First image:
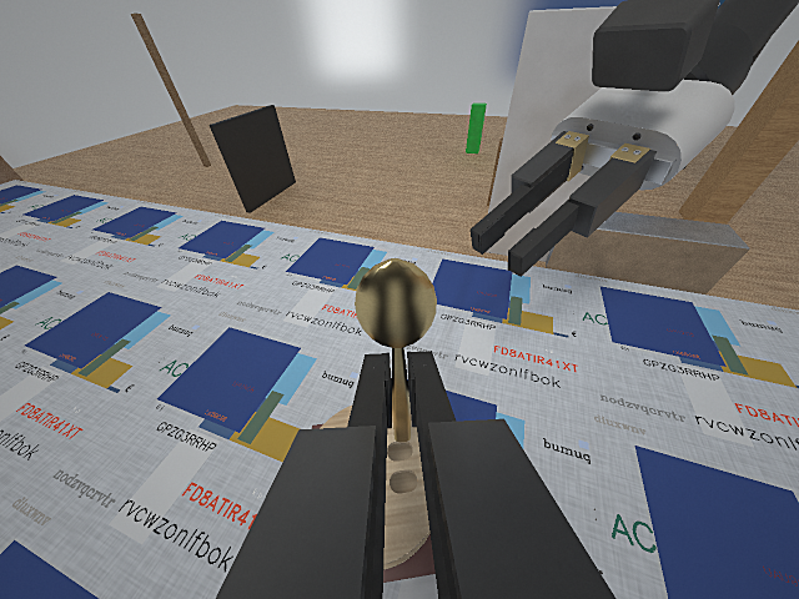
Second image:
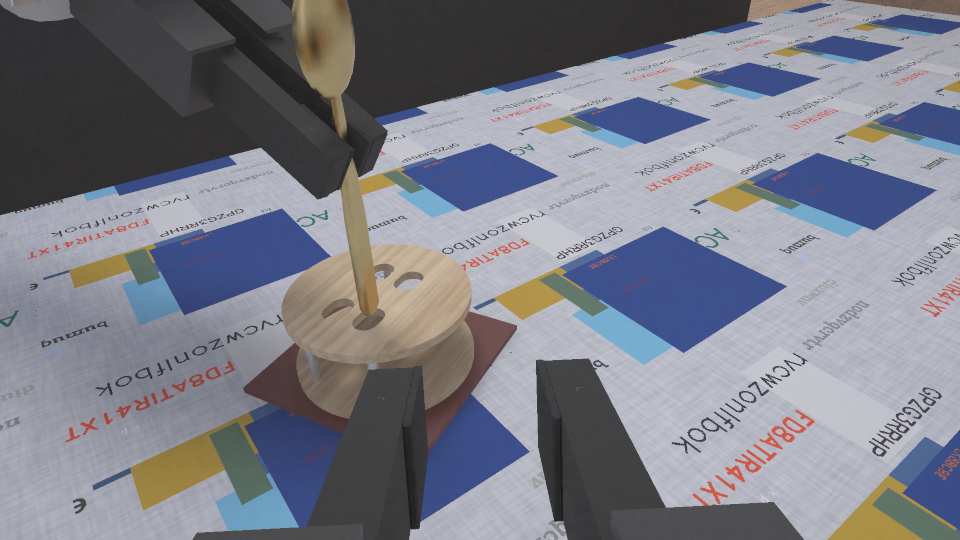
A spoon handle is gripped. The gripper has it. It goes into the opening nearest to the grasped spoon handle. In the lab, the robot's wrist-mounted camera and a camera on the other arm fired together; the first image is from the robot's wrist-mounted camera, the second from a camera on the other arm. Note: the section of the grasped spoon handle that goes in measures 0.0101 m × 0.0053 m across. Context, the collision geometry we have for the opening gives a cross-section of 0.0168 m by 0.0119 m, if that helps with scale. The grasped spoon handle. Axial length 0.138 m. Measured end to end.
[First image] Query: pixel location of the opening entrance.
(399, 450)

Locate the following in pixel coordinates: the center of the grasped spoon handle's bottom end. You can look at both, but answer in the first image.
(402, 439)

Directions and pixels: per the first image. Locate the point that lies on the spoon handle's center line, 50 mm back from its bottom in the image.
(400, 402)

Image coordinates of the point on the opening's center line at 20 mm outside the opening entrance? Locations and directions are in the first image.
(398, 438)

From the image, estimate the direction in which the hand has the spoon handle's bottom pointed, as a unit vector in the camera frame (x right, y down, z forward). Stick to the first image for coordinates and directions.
[0.03, 0.71, 0.71]

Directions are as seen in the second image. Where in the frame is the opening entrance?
(368, 318)

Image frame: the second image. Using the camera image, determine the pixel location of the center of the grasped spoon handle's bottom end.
(370, 312)

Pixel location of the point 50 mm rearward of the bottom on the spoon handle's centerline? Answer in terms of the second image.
(354, 212)

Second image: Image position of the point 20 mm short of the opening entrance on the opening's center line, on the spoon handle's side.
(362, 282)

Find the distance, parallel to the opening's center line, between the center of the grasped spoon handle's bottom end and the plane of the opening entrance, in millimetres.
6.9 mm

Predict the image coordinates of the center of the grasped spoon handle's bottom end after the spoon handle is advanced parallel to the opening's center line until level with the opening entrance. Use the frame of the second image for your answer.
(372, 324)

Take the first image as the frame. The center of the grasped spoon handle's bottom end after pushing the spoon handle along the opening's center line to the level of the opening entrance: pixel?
(402, 443)

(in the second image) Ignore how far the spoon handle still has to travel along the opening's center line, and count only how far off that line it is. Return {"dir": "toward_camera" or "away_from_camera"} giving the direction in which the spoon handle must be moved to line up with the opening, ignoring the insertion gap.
{"dir": "away_from_camera"}

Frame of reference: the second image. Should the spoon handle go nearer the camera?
No

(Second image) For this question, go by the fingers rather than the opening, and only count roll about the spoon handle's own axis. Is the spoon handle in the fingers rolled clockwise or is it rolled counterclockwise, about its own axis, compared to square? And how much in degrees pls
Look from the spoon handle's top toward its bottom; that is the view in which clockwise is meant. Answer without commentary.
0 degrees

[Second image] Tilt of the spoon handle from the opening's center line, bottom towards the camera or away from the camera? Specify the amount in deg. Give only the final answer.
0 degrees

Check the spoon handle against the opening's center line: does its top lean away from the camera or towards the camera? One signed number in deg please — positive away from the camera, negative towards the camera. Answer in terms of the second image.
0
